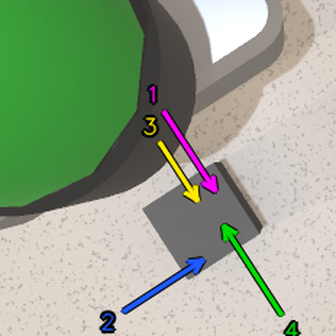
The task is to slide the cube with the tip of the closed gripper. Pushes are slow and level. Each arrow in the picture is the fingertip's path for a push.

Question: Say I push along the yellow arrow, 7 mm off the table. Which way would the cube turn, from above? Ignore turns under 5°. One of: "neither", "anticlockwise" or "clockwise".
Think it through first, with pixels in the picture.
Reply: The push goes from (160, 143) to (196, 199).
In the picture, it goes mostly down.
The center of mass is at (205, 218).
The push's line passes through the center of mass.
Pushing down, through the center of mass, slides it with almost no turn.
Answer: neither
